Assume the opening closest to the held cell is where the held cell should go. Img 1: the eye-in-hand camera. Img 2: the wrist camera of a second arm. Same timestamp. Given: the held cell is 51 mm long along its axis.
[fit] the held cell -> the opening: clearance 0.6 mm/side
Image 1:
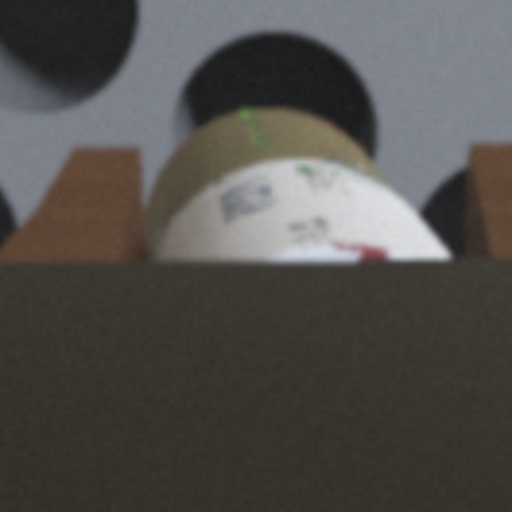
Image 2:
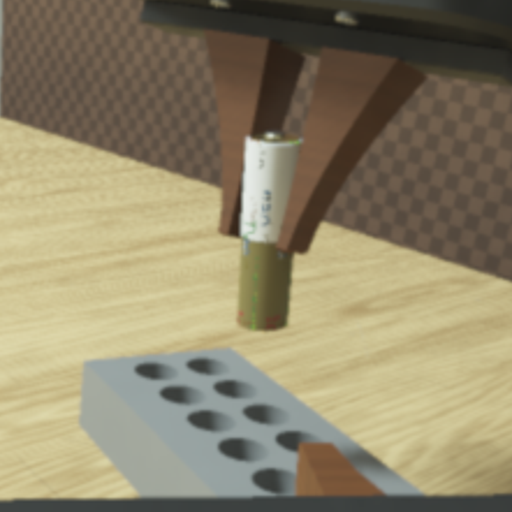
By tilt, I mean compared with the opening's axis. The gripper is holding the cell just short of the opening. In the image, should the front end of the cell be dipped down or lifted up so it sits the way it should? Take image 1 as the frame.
up
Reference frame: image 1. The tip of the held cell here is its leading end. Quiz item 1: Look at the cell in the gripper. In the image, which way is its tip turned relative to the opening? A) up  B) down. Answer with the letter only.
B
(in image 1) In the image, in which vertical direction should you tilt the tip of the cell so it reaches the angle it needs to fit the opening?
Up
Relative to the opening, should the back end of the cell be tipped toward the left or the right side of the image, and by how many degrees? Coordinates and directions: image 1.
Toward the left side, 4 degrees
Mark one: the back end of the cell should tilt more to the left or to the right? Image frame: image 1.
left
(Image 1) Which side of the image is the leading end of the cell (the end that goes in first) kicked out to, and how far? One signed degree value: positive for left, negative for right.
4°
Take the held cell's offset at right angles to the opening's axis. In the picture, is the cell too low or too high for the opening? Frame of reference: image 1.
It's too high in the picture.
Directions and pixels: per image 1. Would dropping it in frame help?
Yes
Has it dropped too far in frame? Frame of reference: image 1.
No
